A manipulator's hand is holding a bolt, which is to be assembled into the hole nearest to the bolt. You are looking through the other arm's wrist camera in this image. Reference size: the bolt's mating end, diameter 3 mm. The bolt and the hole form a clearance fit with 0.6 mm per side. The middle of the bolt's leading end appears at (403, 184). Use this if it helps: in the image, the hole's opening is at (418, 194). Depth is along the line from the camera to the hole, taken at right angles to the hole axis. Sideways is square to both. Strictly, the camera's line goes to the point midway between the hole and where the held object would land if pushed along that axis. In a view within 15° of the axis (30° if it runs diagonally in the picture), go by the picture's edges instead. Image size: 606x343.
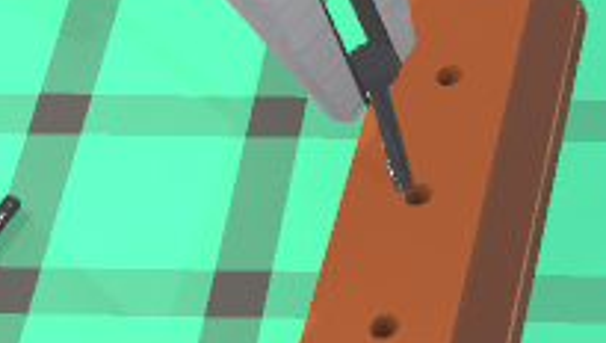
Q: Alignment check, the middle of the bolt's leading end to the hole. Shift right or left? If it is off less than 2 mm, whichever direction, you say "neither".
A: neither
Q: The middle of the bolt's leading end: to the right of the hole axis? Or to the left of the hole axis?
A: left
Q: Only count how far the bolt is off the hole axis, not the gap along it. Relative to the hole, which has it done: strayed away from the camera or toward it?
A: away
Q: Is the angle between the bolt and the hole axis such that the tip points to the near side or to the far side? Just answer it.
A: far side
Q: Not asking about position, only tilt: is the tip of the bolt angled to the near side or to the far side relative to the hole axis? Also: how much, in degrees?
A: far side, 4°
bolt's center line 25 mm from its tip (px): (373, 69)
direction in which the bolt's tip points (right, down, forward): [0.06, 0.67, 0.74]
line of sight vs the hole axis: 44°
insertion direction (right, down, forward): [0.19, 0.68, 0.71]
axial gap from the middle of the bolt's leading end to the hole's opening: 1.6 mm
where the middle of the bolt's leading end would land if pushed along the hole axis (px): (407, 191)
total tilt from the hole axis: 8°
